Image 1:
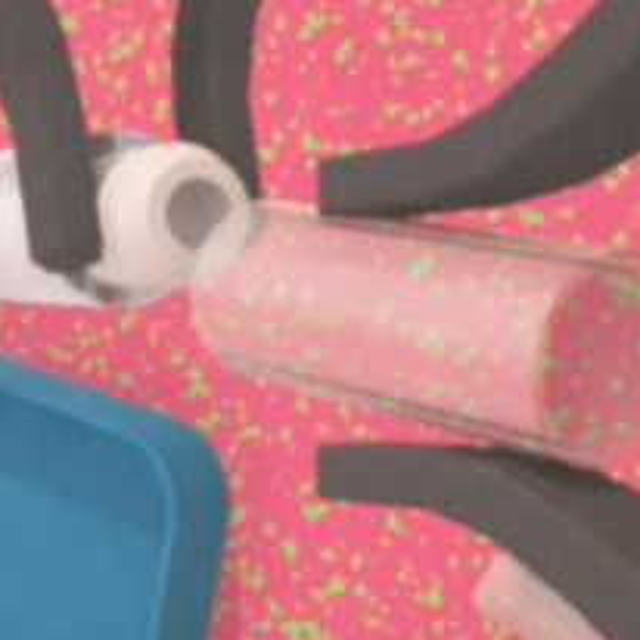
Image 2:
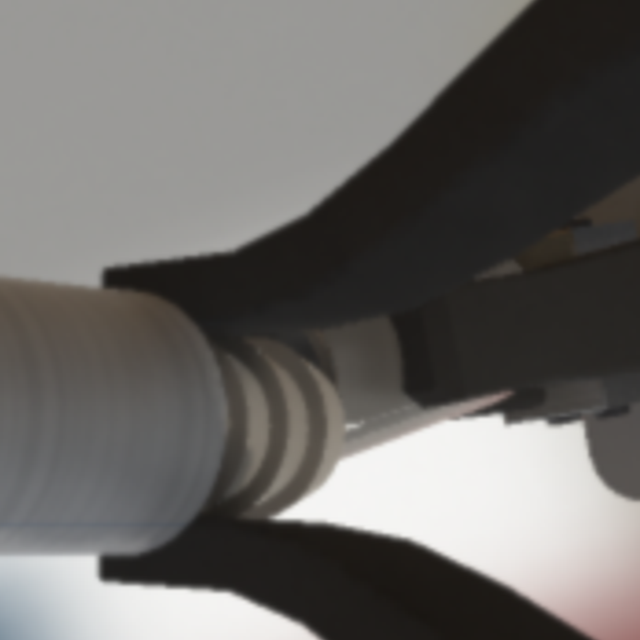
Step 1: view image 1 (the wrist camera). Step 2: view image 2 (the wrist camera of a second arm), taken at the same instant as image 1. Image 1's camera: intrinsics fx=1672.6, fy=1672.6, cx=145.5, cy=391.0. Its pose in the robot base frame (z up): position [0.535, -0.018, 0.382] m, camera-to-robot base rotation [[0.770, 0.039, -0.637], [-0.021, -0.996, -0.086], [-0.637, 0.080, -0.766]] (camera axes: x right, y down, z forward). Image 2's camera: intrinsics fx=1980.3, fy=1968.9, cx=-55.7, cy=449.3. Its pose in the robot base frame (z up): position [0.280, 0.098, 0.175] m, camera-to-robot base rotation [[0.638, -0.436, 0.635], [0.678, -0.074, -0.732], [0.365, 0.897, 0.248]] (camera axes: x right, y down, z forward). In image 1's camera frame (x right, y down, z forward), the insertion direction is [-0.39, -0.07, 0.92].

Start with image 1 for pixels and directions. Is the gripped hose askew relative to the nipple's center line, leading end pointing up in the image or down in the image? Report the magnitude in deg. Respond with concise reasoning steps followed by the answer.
Leading end at (259, 287)
30 mm back along its center line: (450, 327)
If it were straight, that would be at (400, 291)
The difference has a component of 37.8 px down in the image
At about 10.25 px/mm, that's 37.8 / 10.25 = 3.7 mm
Its tail end leans asin(3.7 / 30) = 7° that way, so its leading end points up in the image
Answer: Up, 7 degrees

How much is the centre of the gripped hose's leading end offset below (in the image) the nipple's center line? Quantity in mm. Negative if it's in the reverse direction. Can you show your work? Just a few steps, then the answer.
Leading end at (259, 287), nipple at (198, 214)
Gap along the axis ≈ 4.8 mm
Pushed straight on, it lands at (240, 286)
Its miss has a component of 72.9 px down in the image
Scale that way ≈ 8.74 px/mm
Offset = 72.9 / 8.74 = 8.3 mm
Answer: 8.3

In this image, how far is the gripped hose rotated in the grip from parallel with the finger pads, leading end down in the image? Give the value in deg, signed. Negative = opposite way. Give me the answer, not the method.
-10

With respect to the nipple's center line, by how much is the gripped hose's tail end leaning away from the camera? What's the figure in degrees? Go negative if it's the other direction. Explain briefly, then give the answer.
Leading end at (259, 287)
30 mm back along its center line: (450, 327)
If it were straight, that would be at (400, 291)
The difference has a component of 55.0 px away from the camera
At about 8.76 px/mm, that's 55.0 / 8.76 = 6.3 mm
Its tail end leans asin(6.3 / 30) = 12° that way, so its leading end points towards the camera
Answer: 12

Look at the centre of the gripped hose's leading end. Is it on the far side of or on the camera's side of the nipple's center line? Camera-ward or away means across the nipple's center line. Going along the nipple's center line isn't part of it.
Far side

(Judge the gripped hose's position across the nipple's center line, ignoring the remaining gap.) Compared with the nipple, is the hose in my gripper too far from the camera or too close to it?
It's too far from the camera.
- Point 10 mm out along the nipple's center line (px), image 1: (237, 211)
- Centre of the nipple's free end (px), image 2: (286, 431)
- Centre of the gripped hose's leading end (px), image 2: (245, 387)
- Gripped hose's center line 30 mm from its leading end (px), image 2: (385, 346)
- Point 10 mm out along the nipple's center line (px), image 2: (351, 434)
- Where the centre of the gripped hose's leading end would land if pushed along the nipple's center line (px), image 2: (213, 385)

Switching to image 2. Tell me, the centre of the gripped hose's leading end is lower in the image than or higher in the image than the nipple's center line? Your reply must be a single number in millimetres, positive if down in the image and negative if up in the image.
-3.9

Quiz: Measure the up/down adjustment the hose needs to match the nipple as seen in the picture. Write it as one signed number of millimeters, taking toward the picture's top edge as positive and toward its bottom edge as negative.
-3.9 mm
